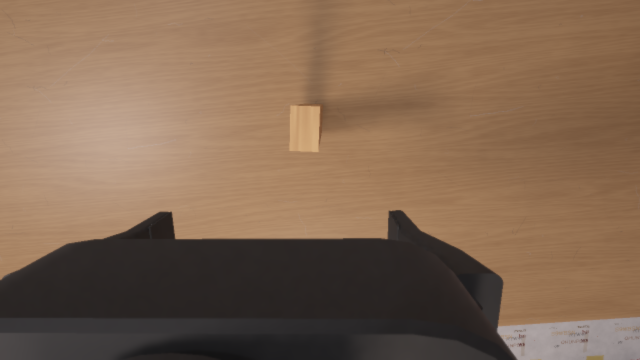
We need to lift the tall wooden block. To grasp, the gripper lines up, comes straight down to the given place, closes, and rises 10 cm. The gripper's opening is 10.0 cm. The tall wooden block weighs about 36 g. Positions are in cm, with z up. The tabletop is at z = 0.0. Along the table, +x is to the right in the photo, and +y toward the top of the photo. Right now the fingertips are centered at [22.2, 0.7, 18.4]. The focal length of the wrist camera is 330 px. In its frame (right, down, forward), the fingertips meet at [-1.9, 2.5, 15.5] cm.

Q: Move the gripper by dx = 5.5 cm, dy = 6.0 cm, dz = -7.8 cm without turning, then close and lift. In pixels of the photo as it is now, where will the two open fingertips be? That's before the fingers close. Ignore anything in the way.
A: [301, 103] and [455, 101]

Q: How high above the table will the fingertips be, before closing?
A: 10.6 cm

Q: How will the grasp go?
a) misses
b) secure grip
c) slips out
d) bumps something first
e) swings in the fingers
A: d
